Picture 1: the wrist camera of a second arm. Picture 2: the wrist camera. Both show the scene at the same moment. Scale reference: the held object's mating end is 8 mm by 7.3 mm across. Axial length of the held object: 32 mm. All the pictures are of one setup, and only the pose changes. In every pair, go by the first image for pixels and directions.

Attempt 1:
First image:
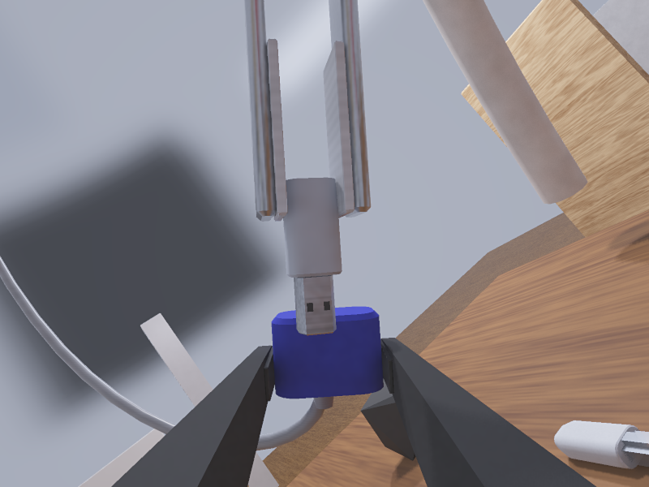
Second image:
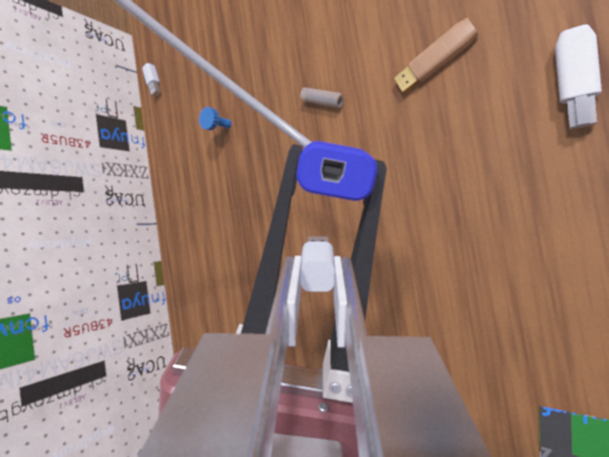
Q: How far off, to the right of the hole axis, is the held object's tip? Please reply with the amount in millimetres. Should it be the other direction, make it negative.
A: -0.5
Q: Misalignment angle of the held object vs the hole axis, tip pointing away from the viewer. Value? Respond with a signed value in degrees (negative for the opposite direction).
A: 0
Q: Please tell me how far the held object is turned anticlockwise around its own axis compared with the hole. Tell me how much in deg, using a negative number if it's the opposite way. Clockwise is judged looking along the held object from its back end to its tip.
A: +10
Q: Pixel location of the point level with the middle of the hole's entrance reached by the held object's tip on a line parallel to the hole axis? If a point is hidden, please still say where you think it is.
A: [317, 332]

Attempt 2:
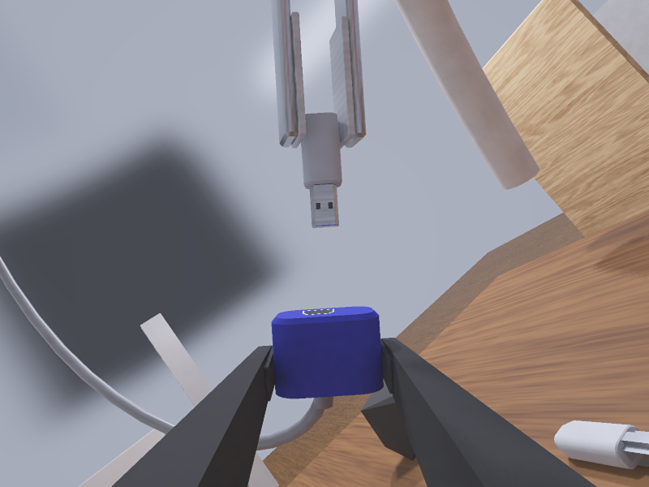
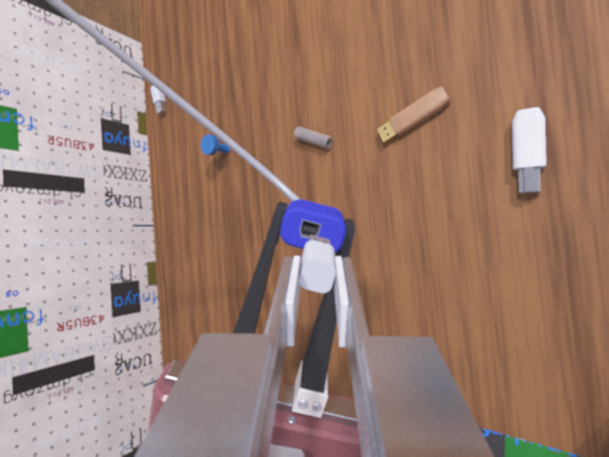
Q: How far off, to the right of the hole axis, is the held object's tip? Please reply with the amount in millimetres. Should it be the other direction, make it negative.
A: +3.6
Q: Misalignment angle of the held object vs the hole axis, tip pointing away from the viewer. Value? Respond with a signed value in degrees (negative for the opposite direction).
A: 0
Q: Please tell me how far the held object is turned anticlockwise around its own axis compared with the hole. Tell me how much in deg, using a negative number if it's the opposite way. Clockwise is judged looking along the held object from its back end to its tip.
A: 0
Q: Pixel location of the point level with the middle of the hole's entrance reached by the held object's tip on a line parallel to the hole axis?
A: [330, 310]

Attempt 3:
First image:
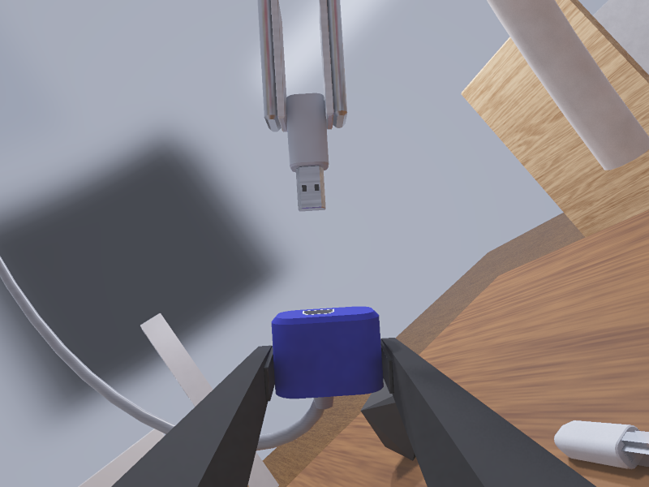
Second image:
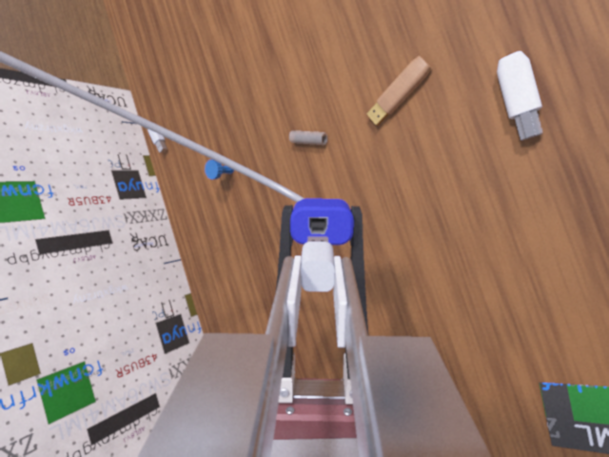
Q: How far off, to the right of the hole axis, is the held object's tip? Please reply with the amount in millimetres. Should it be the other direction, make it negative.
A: 0.0
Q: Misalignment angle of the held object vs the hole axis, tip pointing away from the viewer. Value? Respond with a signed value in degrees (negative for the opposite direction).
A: 0
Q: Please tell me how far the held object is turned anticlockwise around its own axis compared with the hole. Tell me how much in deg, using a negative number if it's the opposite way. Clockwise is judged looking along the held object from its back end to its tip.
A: 0
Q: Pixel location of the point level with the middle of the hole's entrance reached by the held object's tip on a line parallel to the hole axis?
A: [318, 312]

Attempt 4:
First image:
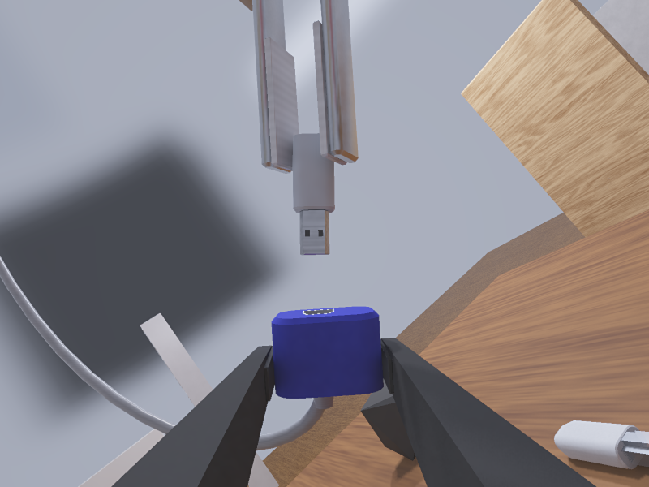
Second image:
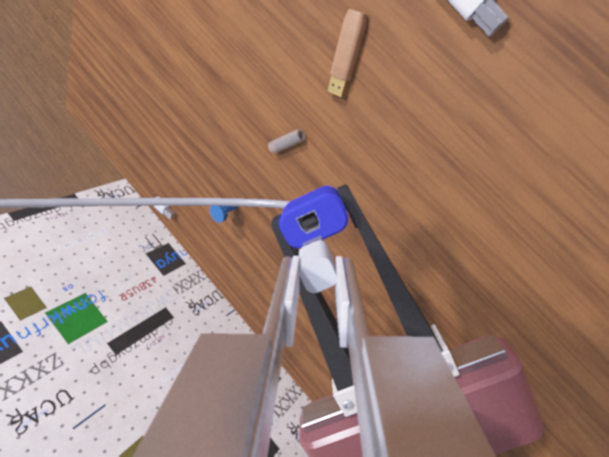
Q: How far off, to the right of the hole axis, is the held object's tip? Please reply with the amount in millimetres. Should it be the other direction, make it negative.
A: 0.0
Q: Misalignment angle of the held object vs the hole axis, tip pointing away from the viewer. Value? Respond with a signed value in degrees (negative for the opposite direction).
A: -1
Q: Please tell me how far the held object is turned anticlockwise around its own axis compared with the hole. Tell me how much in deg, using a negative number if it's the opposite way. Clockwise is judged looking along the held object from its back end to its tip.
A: -2
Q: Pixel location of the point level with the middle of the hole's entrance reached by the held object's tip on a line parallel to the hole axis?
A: [318, 315]

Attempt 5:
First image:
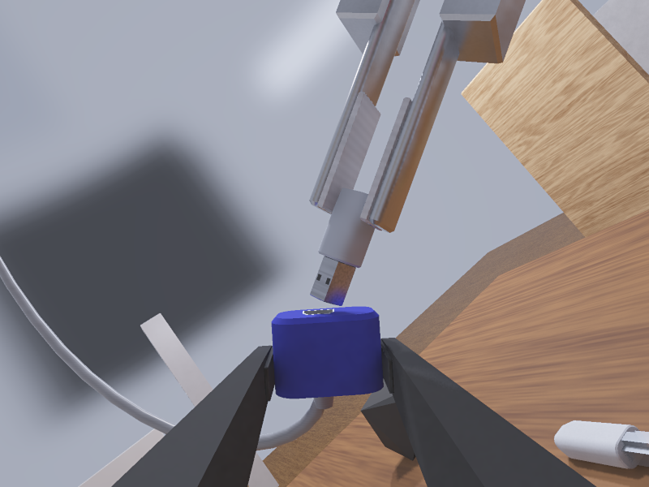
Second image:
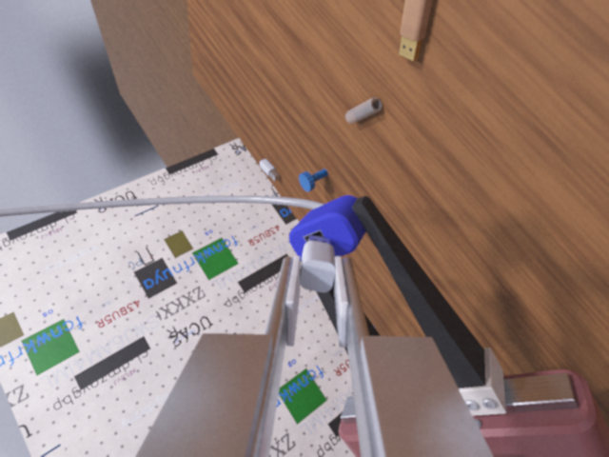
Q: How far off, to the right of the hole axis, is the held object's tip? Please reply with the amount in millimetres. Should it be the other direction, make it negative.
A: +1.9
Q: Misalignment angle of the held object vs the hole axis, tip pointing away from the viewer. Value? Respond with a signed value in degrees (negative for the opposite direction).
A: +1
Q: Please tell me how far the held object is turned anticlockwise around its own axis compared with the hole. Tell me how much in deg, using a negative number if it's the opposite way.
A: -40
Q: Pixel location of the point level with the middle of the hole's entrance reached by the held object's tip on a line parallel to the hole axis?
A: [325, 311]

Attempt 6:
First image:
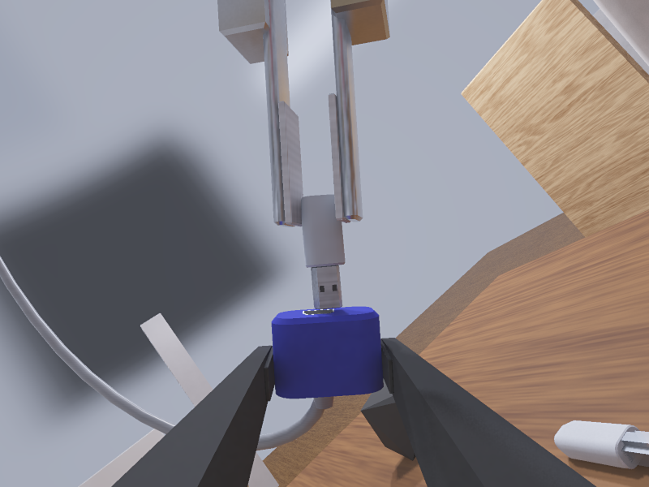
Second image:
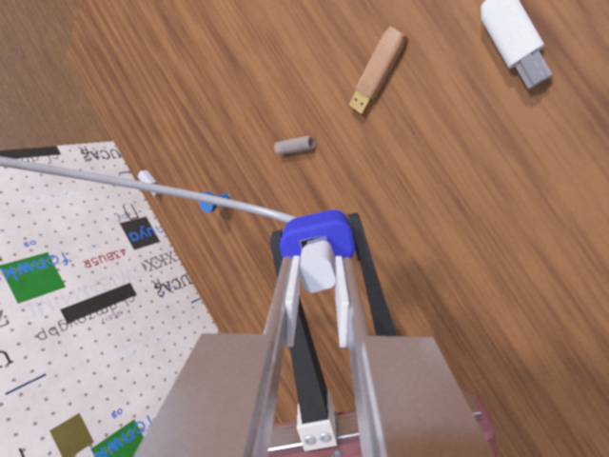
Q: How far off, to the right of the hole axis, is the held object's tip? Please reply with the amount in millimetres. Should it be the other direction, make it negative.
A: +3.0
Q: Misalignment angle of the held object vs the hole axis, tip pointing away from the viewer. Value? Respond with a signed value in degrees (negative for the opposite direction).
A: -2
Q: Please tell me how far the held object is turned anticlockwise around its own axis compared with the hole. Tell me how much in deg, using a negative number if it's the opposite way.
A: +5
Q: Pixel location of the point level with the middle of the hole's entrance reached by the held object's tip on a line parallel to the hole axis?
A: [328, 311]
